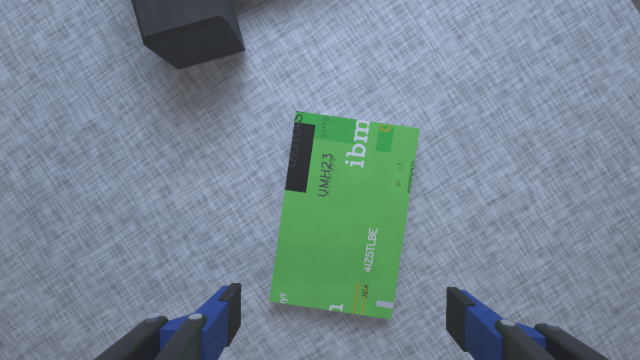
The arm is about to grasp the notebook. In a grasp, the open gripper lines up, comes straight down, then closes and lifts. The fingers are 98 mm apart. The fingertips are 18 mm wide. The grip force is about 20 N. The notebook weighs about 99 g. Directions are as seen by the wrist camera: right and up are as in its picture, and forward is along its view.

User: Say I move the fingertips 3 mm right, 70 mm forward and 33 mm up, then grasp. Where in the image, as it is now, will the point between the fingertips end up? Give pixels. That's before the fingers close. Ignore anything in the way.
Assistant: (340, 219)

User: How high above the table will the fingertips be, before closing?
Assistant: 5 mm

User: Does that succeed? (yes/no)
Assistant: yes
